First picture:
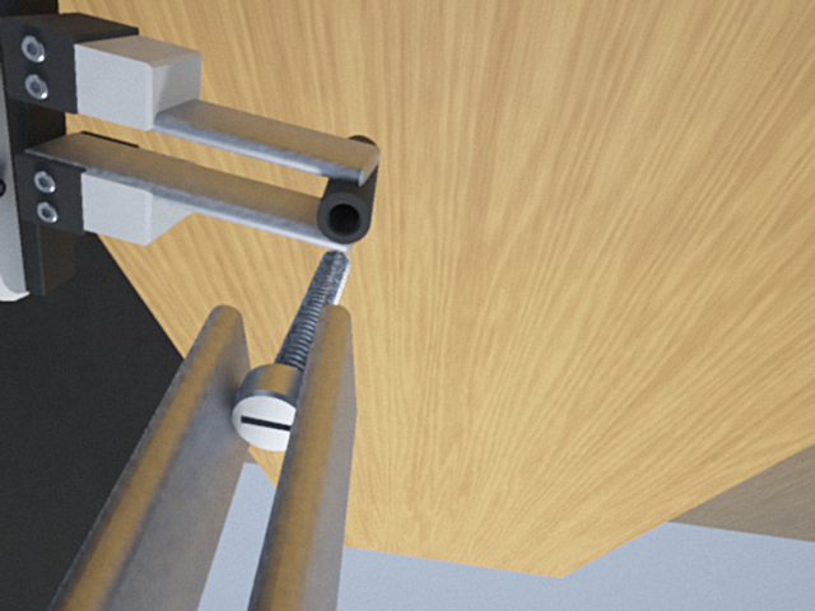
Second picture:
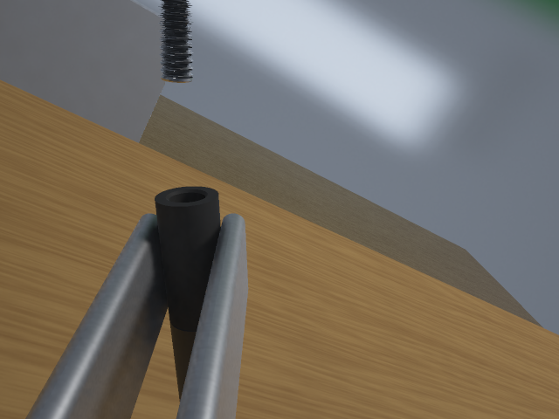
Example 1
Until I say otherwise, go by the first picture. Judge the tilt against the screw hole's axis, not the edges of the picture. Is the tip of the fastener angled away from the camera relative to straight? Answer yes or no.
no

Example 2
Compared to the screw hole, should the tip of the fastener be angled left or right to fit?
Left.
